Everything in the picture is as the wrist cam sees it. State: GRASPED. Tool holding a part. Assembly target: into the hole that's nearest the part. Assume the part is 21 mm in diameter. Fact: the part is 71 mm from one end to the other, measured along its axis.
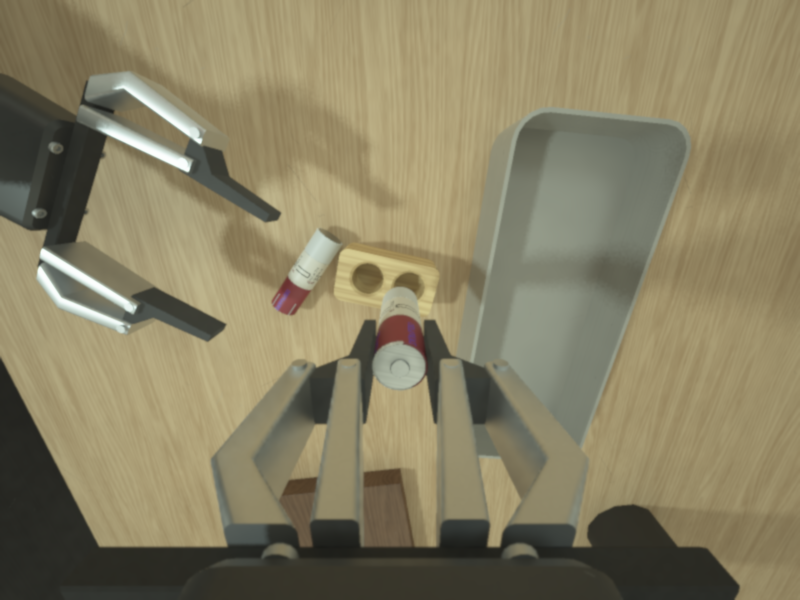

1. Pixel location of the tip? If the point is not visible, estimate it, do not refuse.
(399, 303)

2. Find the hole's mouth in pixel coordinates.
(409, 288)

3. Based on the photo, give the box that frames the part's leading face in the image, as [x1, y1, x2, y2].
[382, 286, 417, 319]

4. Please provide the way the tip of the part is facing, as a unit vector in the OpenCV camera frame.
[0.00, -0.33, 0.94]

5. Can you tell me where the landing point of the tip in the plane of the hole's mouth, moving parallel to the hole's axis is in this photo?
(399, 285)

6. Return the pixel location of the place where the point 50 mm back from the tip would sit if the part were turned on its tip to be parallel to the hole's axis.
(399, 342)

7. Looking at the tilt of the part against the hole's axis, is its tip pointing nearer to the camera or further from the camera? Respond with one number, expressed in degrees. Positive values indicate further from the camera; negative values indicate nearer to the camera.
0

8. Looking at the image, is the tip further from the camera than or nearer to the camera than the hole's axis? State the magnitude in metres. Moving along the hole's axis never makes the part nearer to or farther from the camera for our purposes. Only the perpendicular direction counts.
nearer, 0.003 m

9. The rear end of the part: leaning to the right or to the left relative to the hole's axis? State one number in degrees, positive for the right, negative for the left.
0
